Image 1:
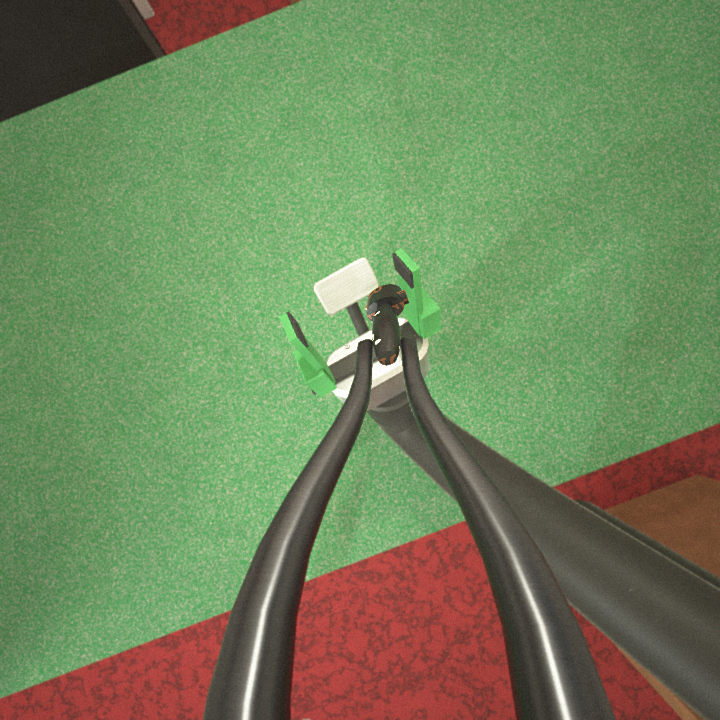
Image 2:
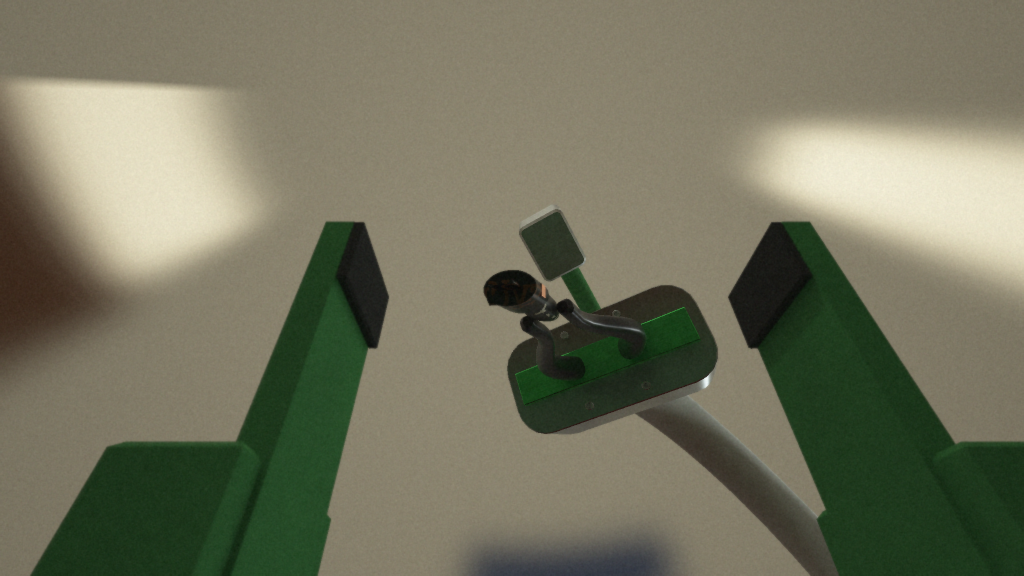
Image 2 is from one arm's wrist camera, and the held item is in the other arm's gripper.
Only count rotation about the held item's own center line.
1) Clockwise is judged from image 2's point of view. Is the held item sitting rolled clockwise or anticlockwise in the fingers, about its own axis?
clockwise
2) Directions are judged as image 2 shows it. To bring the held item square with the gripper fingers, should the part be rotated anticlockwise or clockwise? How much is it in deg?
anticlockwise, 20 degrees
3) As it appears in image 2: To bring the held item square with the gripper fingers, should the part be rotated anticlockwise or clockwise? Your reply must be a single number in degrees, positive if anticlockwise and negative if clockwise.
+20
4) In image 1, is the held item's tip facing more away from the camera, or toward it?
away
